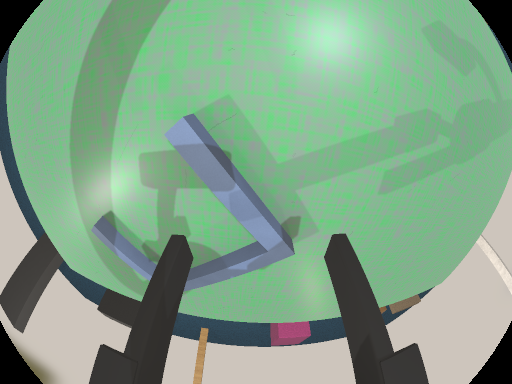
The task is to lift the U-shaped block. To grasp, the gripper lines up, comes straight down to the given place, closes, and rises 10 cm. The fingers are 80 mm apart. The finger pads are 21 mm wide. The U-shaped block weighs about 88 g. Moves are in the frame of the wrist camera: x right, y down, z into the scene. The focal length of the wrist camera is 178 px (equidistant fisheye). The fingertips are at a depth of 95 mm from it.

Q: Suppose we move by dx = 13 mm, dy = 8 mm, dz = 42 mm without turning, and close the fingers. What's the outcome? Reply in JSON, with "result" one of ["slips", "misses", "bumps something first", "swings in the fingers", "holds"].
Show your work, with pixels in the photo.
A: Open fingertips: [223, 242] and [321, 240]
Their height above the table: 8 mm
Way in: clear.
The fingers overlap it by 9 mm from their tips.
Width at the pads: 33 mm
Once gripped, the pads press on it about 20° from head-on.
Weight: about 88 g
Center of mass: [187, 252], 79 mm horizontally from the middle of where it's gripped
The pads can hold that.
Answer: {"result": "holds"}

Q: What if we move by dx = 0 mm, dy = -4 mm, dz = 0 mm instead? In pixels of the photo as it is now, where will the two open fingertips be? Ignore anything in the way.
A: [189, 241] and [328, 240]

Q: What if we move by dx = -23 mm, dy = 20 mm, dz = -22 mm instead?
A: [142, 287] and [294, 300]

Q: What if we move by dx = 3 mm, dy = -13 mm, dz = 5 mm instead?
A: [195, 225] and [330, 223]

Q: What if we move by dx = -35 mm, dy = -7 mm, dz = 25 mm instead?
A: [159, 225] and [265, 228]

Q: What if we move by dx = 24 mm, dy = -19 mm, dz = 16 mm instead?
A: [233, 213] and [351, 211]
